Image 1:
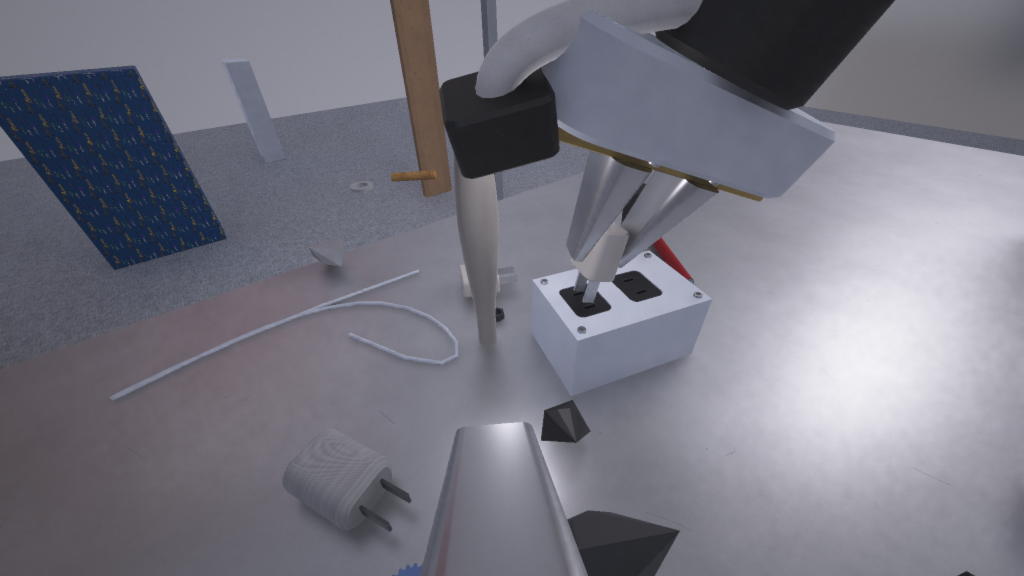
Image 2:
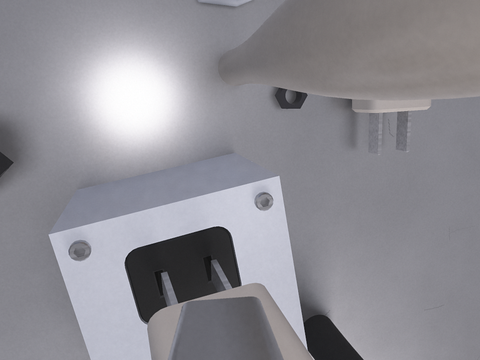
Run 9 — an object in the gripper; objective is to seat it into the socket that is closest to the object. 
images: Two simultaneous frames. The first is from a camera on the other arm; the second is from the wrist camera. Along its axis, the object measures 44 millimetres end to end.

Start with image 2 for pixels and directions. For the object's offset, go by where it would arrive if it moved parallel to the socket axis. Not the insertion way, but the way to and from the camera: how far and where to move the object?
1 mm farther from the camera

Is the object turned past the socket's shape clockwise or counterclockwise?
clockwise

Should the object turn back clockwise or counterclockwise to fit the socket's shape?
counterclockwise

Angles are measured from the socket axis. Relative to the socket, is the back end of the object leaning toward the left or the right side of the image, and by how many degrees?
Toward the right side, 4 degrees

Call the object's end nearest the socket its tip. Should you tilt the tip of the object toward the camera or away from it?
away

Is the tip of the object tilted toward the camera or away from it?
toward

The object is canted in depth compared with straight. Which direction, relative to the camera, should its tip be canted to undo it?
Away from the camera

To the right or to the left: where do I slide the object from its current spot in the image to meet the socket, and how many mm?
To the left, 1 mm

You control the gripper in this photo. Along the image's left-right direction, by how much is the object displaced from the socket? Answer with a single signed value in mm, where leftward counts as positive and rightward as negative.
-1 mm
